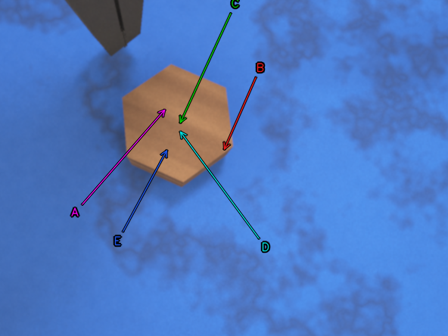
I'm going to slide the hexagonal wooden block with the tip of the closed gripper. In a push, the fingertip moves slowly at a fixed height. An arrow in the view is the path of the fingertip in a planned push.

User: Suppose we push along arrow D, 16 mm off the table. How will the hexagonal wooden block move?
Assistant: It slides along with almost no turn.
